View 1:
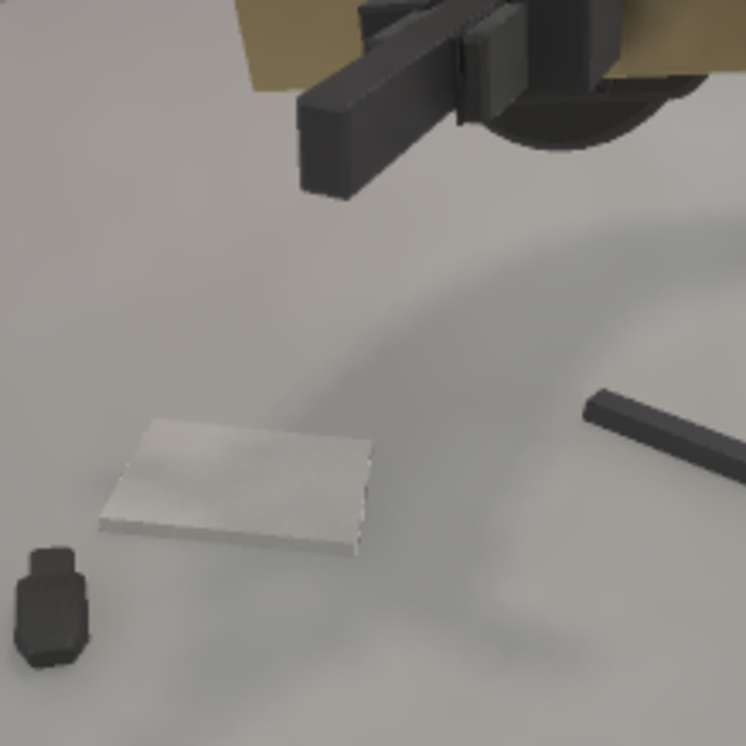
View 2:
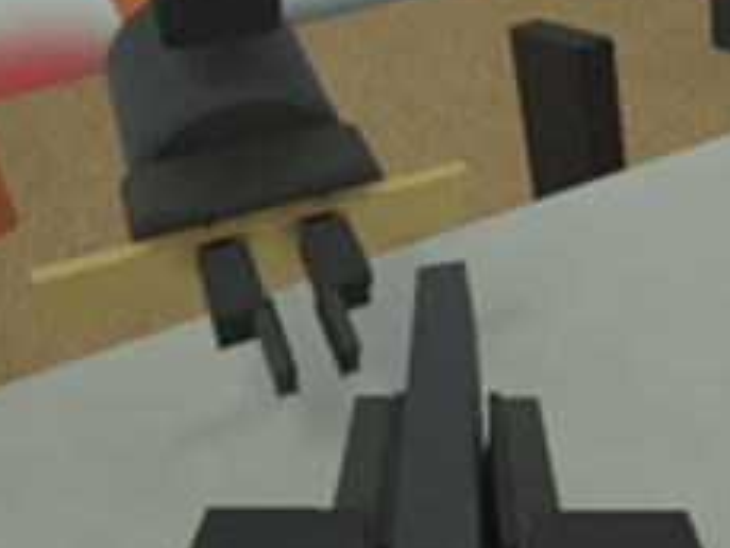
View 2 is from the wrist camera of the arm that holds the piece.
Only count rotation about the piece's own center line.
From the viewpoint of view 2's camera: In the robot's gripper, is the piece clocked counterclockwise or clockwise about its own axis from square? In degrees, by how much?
Counterclockwise, 10°
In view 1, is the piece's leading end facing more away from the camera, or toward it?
Toward
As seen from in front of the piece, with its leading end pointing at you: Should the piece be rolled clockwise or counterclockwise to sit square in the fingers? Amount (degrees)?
Counterclockwise, 10°
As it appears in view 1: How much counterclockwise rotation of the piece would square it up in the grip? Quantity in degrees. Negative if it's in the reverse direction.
10
